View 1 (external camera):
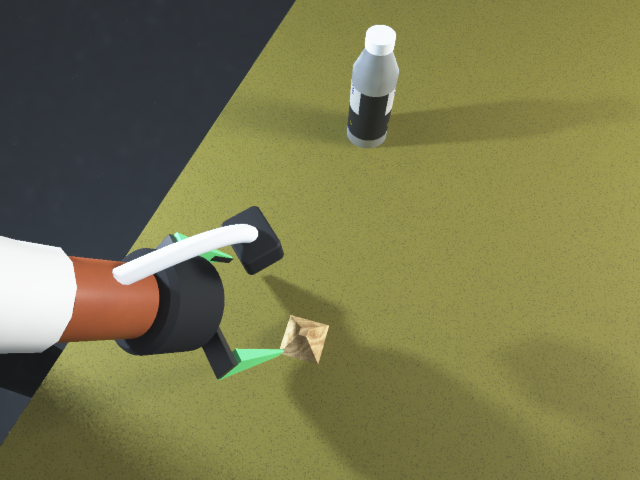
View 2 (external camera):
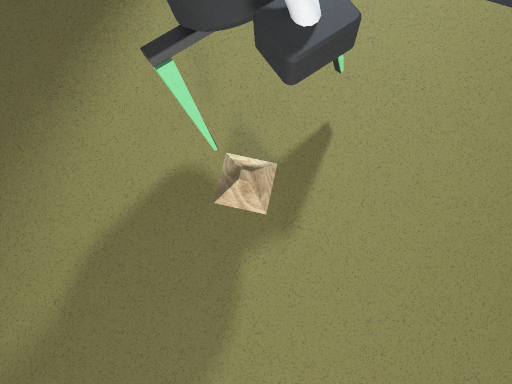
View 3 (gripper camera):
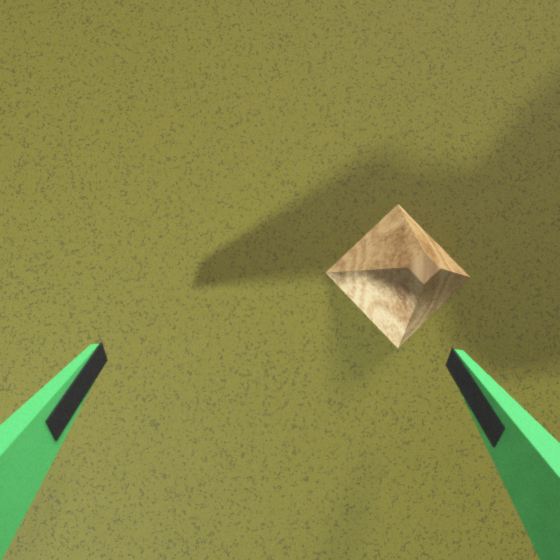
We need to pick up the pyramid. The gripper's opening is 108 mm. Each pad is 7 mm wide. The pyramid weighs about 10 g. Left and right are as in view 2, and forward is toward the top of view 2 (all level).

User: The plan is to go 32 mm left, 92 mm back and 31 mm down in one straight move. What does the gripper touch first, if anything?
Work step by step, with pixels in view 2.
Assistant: Path of the gripper's tip: [278, 108] to [235, 237]
Height above the table: 27 mm to -4 mm
After 83 mm, a finger hits the table at [180, 250].
Answer: The table
